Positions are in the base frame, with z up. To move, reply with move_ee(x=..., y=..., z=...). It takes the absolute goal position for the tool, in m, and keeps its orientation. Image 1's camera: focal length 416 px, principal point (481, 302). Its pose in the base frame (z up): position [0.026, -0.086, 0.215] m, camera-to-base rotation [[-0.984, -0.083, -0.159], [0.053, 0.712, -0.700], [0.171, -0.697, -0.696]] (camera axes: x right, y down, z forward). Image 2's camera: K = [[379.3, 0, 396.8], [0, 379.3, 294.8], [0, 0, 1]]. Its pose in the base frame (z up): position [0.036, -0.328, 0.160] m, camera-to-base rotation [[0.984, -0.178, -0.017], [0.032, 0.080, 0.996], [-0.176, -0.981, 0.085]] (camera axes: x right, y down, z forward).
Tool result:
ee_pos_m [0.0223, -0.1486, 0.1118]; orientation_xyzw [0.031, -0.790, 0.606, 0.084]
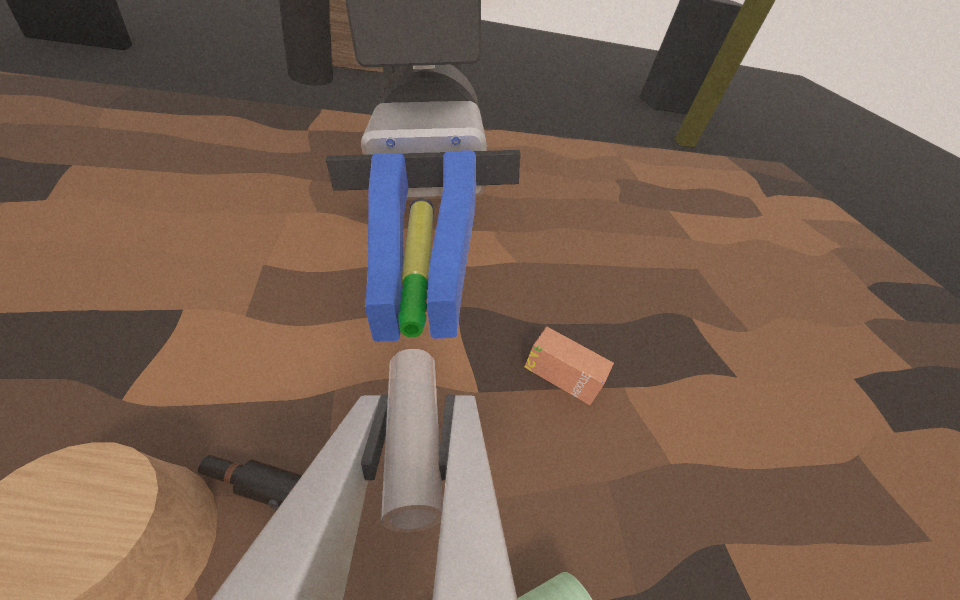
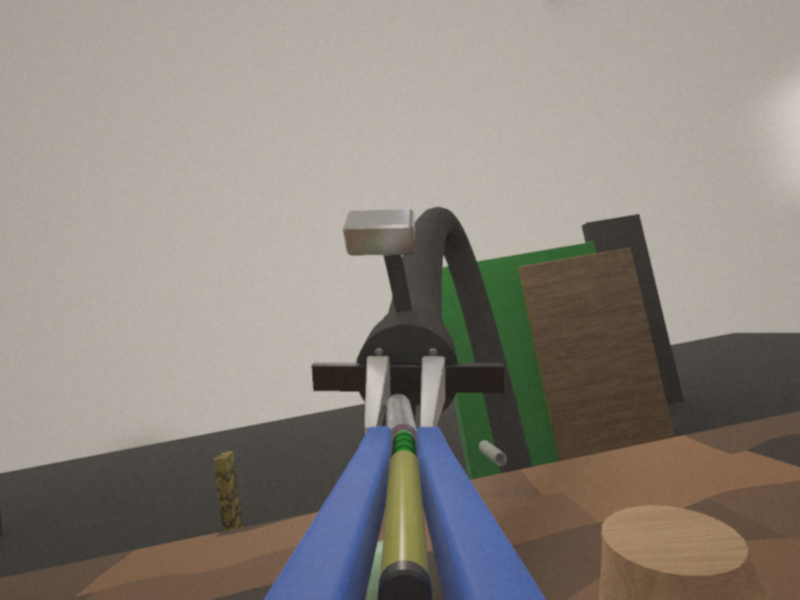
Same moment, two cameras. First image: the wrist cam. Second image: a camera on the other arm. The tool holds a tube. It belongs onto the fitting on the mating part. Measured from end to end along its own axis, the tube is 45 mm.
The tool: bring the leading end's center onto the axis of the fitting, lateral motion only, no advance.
move_ee(x=0.0234, y=-0.1490, z=0.1157)
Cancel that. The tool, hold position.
move_ee(x=0.0223, y=-0.1486, z=0.1118)
